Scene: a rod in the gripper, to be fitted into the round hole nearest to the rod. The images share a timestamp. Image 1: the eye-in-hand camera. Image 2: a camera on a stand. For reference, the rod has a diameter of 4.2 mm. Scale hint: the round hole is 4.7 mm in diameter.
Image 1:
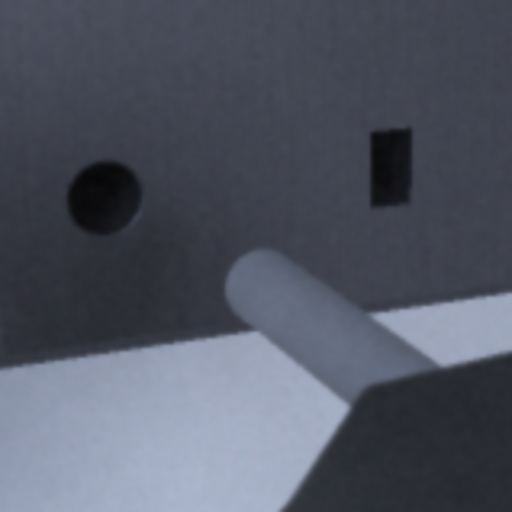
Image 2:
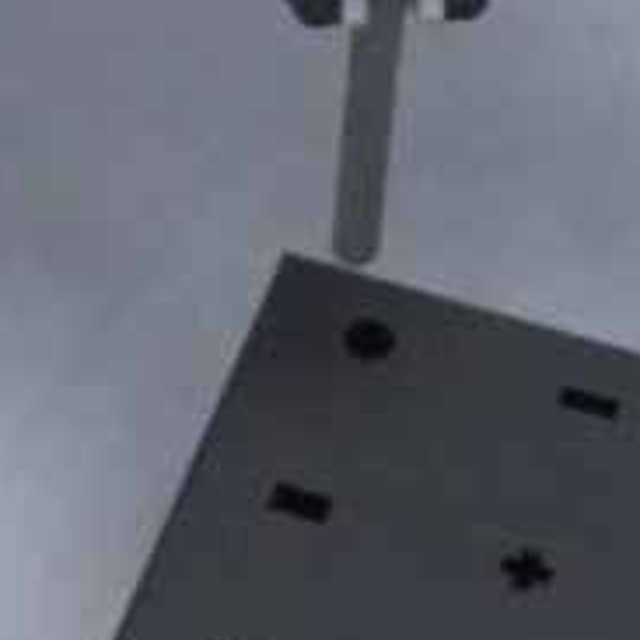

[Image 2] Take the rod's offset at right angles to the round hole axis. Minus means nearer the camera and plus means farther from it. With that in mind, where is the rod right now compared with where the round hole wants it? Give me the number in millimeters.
-3.3 mm
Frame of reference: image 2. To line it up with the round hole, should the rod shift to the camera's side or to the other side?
the other side
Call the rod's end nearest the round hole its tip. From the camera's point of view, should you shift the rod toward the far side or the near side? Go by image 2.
The far side
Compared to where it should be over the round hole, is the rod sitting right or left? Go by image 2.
left
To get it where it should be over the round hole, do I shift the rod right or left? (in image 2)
right
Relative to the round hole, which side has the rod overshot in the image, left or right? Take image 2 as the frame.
Left
